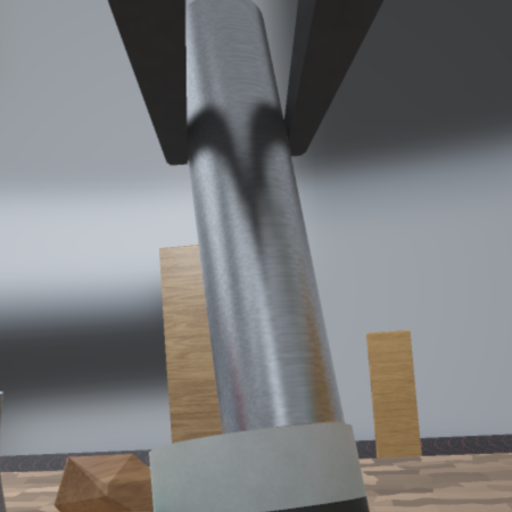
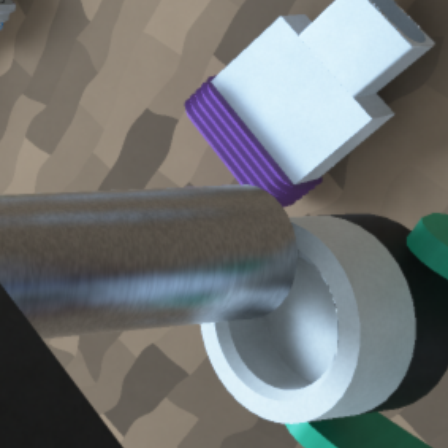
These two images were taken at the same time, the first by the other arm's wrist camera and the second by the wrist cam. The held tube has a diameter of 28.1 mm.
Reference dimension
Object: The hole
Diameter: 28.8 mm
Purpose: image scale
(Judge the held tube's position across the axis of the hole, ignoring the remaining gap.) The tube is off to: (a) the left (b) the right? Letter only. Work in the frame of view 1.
b

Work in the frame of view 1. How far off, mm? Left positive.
-7 mm

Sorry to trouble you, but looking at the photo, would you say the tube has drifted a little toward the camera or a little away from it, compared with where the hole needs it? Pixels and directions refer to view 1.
away

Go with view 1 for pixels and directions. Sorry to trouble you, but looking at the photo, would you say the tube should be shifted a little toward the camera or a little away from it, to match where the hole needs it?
toward

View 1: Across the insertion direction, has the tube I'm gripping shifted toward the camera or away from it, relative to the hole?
It has shifted away from the camera.
